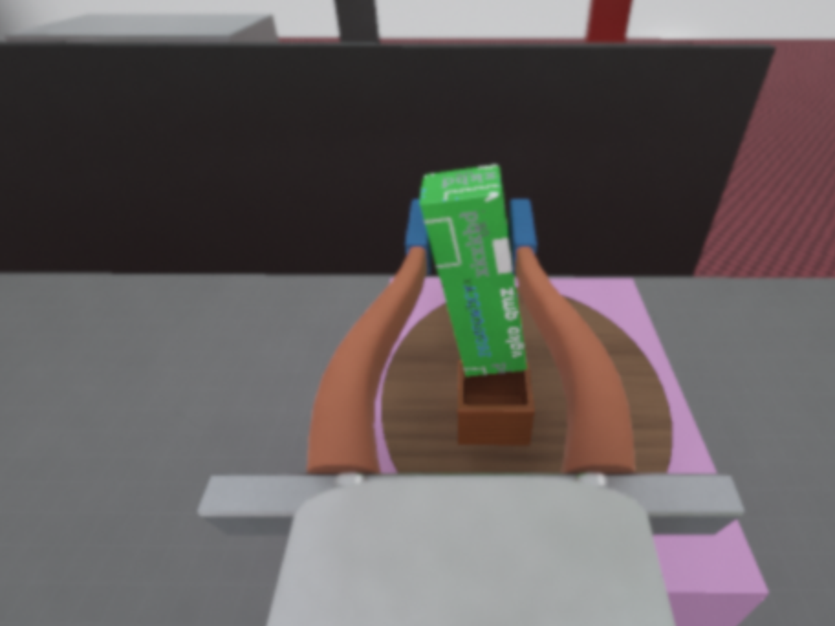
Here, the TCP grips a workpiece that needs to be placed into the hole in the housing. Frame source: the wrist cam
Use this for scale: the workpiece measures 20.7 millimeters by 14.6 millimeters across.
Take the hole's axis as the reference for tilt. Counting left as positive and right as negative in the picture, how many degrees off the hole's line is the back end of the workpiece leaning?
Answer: 9.3°

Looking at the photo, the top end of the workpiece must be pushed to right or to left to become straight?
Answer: right

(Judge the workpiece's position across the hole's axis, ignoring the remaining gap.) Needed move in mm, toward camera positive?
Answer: 4 mm

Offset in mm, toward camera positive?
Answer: -4 mm

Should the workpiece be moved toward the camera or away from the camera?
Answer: toward the camera
